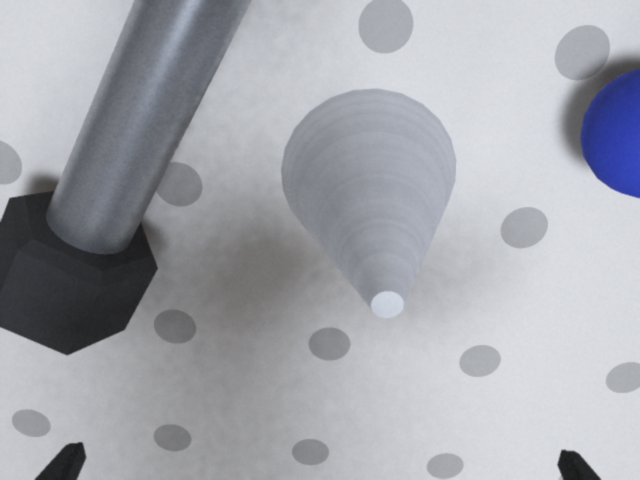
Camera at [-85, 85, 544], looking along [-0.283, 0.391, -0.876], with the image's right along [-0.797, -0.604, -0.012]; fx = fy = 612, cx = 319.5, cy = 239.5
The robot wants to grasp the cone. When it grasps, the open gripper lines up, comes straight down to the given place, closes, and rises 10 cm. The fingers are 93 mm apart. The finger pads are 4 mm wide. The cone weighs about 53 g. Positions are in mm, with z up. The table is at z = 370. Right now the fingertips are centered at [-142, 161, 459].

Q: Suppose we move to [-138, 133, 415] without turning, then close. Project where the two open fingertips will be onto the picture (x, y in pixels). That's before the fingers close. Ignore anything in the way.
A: [186, 236] and [574, 241]

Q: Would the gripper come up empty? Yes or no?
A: No
